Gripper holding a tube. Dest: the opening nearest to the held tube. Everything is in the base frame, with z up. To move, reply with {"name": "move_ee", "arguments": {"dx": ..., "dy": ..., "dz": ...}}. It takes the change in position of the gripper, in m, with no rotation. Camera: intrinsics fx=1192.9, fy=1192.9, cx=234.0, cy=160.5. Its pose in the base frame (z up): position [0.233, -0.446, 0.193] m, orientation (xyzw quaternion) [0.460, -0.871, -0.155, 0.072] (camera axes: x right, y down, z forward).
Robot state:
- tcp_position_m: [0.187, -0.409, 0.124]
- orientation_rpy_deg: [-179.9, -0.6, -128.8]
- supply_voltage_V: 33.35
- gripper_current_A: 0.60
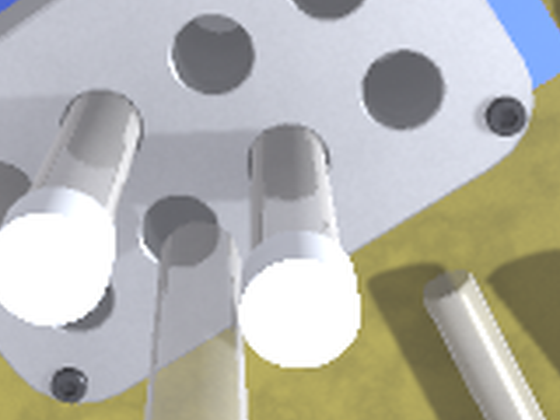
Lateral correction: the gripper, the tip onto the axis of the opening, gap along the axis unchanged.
{"name": "move_ee", "arguments": {"dx": 0.001, "dy": 0.003, "dz": 0.000}}

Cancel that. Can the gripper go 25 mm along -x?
{"name": "move_ee", "arguments": {"dx": -0.025, "dy": 0.000, "dz": 0.000}}
